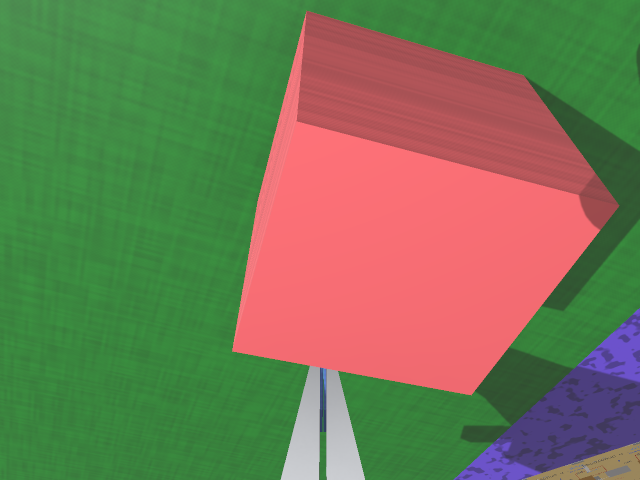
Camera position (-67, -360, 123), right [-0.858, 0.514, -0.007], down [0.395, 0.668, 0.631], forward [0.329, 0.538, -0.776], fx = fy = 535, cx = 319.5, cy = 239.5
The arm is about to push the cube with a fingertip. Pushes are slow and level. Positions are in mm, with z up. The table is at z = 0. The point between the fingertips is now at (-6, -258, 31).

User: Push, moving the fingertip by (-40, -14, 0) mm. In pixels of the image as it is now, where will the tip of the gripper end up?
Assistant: (438, 279)

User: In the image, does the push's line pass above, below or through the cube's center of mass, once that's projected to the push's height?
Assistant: Below it

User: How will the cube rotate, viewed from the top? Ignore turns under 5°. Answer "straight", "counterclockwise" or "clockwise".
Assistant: counterclockwise
